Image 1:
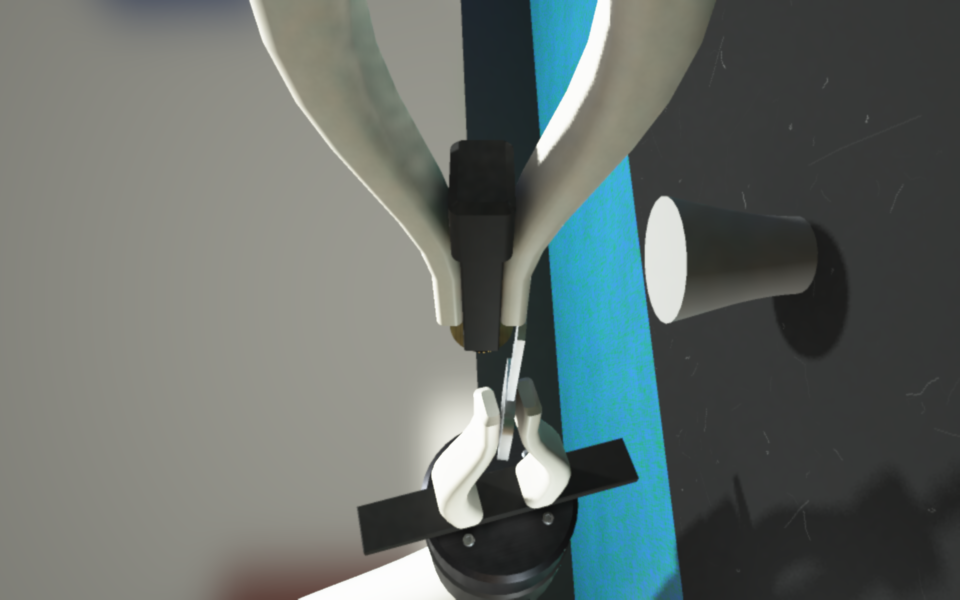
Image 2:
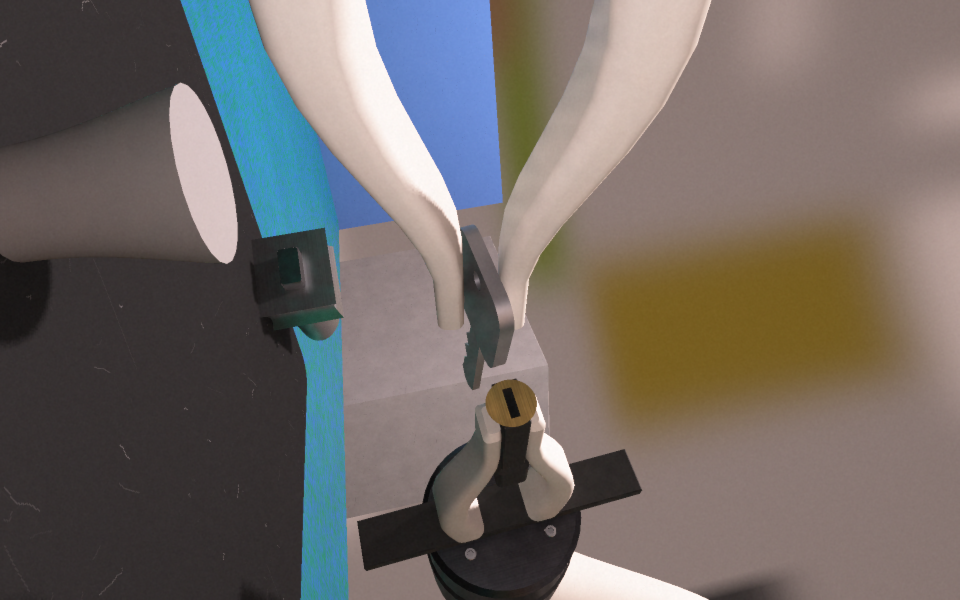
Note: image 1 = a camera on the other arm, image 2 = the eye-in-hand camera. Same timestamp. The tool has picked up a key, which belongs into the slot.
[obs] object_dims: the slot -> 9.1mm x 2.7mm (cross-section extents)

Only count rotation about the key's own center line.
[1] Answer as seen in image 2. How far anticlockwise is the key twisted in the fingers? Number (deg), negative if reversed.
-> 20

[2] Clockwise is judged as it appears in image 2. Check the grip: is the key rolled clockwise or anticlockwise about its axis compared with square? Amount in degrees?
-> Anticlockwise, 20 deg
